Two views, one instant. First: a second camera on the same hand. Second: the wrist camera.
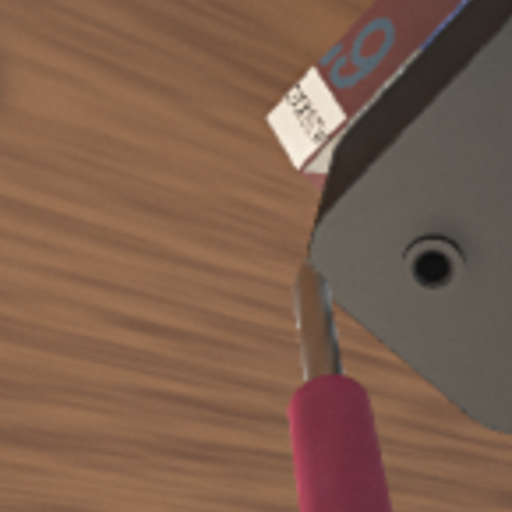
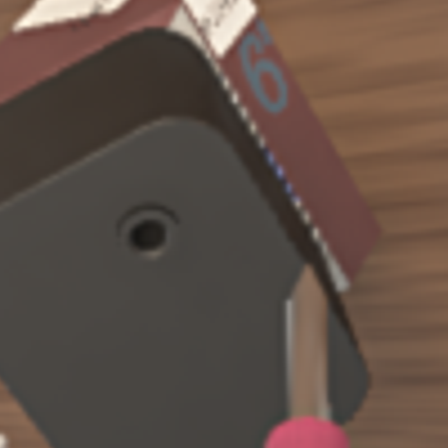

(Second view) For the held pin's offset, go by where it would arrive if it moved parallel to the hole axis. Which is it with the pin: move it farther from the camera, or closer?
Move it farther from the camera, 6.2 mm.
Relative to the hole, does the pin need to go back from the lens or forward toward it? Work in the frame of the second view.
Back from the lens, 6.2 mm.
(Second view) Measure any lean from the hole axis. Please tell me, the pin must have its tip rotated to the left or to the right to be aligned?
To the left.
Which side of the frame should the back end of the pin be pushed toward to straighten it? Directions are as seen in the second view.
Right
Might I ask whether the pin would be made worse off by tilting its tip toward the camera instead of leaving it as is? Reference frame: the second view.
Yes
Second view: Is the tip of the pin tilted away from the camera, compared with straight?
No
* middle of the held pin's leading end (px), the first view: x=305, y=260
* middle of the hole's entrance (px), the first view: x=433, y=268
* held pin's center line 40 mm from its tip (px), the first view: x=335, y=446
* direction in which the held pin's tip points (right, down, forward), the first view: [-0.13, -0.32, 0.94]
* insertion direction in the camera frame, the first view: [0.05, -0.20, 0.98]
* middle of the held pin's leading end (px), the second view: x=308, y=267
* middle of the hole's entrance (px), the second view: x=149, y=238
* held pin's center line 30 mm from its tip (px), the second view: x=308, y=428
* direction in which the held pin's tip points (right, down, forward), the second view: [0.00, -0.49, 0.87]
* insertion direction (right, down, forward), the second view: [-0.18, -0.37, 0.91]
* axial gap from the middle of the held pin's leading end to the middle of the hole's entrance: 29.5 mm
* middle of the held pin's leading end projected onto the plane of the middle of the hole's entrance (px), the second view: x=272, y=167
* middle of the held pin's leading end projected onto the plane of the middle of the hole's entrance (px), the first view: x=325, y=181
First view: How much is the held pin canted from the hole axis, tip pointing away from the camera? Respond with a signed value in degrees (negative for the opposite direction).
-5
